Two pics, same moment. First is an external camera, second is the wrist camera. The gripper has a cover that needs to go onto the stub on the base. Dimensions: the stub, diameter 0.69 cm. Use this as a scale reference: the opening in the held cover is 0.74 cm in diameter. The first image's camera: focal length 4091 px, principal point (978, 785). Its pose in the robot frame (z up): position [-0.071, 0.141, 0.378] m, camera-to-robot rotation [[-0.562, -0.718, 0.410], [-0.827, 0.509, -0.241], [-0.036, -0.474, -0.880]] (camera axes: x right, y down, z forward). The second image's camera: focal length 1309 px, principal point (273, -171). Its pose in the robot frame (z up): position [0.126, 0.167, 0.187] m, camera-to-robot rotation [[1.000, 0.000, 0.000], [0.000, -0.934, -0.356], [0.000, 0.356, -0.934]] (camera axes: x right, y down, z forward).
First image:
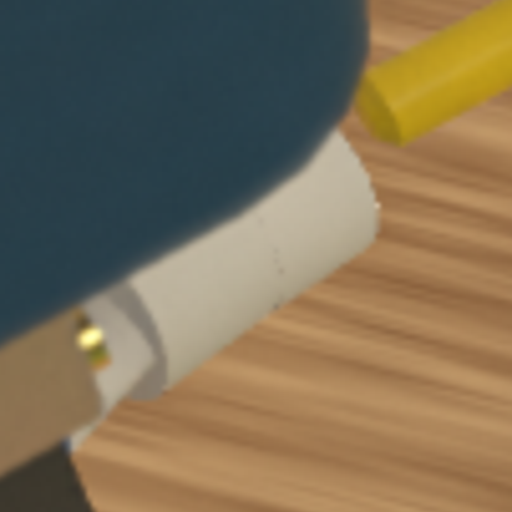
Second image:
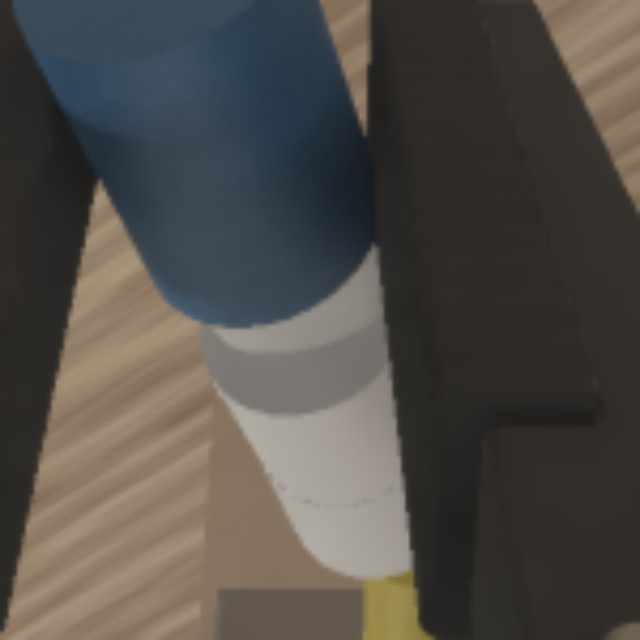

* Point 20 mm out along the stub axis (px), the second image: (417, 347)
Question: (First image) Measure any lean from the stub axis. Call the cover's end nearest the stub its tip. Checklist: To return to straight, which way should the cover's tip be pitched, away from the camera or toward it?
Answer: The tip should be pitched 20° toward the camera.
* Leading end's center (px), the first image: (316, 173)
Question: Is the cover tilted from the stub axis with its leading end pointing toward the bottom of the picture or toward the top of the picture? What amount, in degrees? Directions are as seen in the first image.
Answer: 4 degrees up
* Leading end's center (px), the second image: (376, 485)
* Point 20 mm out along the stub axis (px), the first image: (155, 233)
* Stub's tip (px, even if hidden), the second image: (407, 536)
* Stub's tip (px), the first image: (365, 119)
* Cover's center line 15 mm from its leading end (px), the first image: (182, 261)
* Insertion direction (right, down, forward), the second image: [0.00, 0.93, 0.36]
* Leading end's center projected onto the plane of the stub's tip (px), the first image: (381, 137)
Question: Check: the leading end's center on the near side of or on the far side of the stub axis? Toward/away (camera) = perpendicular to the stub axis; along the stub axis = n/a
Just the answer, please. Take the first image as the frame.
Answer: Near side
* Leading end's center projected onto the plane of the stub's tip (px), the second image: (374, 542)
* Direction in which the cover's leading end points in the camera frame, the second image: [0.26, 0.79, 0.55]
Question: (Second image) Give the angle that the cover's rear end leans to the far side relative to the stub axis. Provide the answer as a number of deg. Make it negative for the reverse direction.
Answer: -16
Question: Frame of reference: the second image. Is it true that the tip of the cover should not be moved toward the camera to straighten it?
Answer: No
